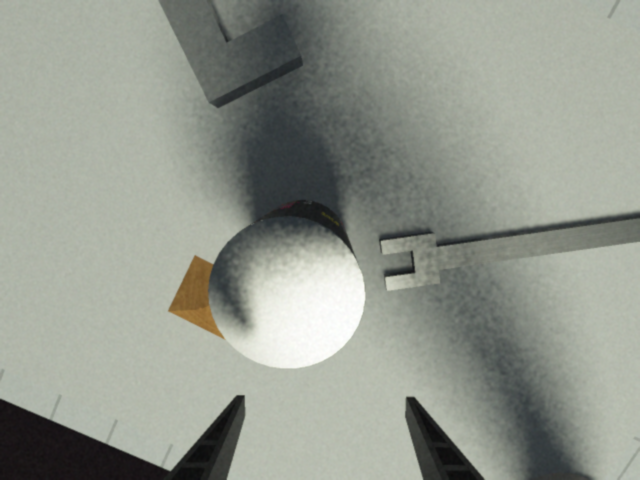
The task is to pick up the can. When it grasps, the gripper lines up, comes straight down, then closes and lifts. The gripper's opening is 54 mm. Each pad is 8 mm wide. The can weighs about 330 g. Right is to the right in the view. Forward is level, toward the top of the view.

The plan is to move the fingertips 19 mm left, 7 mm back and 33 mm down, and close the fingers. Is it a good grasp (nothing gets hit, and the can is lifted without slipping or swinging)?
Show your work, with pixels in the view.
Open fingertips: (218, 374) and (345, 375)
Their height above the table: 126 mm
Way in: clear.
Between the pads: nothing. They close 4 mm short of it.
Answer: No.

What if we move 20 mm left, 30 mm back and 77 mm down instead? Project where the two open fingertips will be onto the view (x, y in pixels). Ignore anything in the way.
(238, 374) and (338, 375)

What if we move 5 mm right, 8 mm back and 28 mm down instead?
(271, 384) and (403, 385)

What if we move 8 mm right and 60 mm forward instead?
(264, 228) and (437, 229)

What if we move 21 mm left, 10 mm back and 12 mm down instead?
(197, 411) and (342, 413)

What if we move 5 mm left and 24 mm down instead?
(245, 370) and (381, 371)

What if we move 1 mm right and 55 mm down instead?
(269, 338) and (383, 339)
